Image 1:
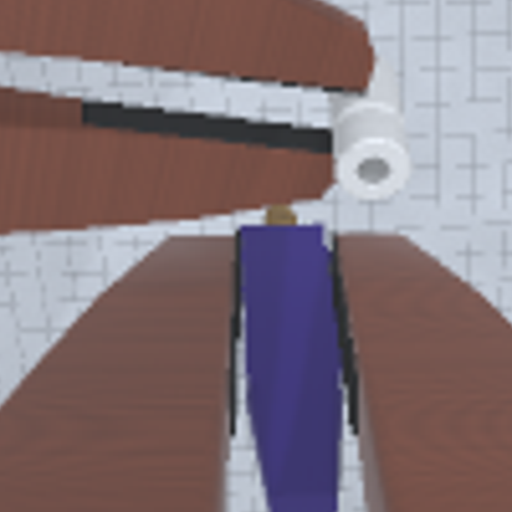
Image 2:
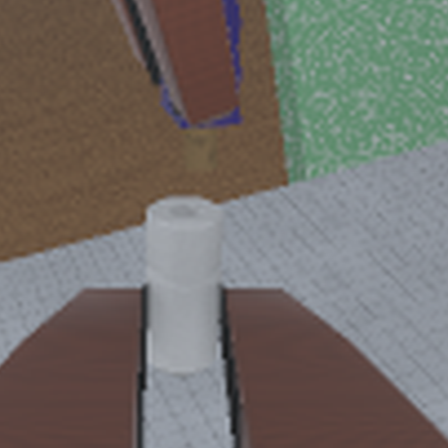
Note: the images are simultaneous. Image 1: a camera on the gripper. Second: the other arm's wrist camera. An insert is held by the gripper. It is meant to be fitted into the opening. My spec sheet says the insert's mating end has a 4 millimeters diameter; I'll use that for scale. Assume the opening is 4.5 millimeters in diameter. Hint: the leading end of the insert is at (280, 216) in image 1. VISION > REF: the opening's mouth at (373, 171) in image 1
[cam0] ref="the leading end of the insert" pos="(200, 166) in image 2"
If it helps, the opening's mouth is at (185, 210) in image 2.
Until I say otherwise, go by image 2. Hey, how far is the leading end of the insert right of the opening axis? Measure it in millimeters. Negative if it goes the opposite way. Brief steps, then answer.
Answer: Tip at (200, 166), opening at (185, 210)
Gap along the axis ≈ 11.3 mm
Pushed straight in, it lands at (197, 252)
Its miss has a component of 13.1 px right
Scale that way ≈ 7.79 px/mm
Offset = 13.1 / 7.79 = 1.7 mm
Answer: 1.7
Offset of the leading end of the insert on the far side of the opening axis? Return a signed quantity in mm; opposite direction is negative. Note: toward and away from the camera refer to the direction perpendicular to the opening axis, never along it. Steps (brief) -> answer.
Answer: Image 2: tip at (200, 166), opening at (185, 210)
Image 1: tip at (280, 216), opening at (373, 171)
Let g be the gap along the axis, d the offset away from image 2's camera, and s the offset to the right in image 2
s ≈ 1.7 mm
In image 2 it looks 5.3 mm out along the axis: 0.92 g + 0.4 d = 5.3
In image 1 it looks -12.4 mm across the axis (right is positive): 0.91 d - 0.4 s = -12.4
Solving: g = 11.4 mm, d = -12.9 mm
Answer: -12.9
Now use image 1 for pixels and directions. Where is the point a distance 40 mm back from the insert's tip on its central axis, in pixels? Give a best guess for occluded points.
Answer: (298, 451)
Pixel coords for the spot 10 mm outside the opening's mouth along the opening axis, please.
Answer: (379, 219)
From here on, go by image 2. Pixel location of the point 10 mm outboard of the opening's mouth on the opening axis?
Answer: (188, 140)
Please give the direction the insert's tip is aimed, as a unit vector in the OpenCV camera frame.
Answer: [0.03, 0.94, 0.34]
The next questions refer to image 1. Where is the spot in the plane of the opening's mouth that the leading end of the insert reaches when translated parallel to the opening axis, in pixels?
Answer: (278, 162)
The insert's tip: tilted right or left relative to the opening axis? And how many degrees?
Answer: left, 2°
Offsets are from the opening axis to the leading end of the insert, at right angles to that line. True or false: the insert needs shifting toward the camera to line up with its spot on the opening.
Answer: False
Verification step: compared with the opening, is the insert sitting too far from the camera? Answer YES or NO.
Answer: NO
